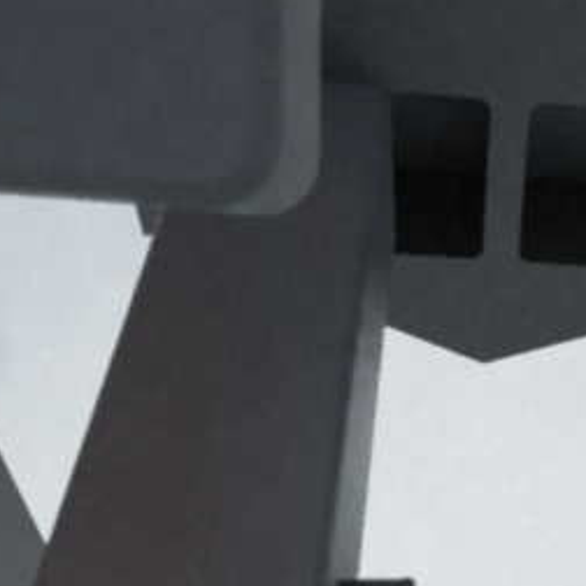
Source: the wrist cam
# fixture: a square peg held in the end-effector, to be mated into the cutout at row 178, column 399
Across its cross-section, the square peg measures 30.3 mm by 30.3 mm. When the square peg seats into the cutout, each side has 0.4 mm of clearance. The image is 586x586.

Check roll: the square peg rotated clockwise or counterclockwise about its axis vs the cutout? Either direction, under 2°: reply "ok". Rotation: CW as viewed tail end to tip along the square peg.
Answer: ok
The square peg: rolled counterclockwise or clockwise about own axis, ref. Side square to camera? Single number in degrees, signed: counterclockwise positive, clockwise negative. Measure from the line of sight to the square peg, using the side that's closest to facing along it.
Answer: 15.7
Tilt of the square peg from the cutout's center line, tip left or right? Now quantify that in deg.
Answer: 0.0°
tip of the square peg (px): (305, 167)
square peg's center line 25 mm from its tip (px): (288, 251)
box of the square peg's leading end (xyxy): [202, 74, 395, 247]
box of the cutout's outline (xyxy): [302, 84, 491, 259]
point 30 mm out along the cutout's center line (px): (388, 281)
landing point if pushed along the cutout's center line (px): (305, 166)
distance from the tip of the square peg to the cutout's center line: 0.0163 m
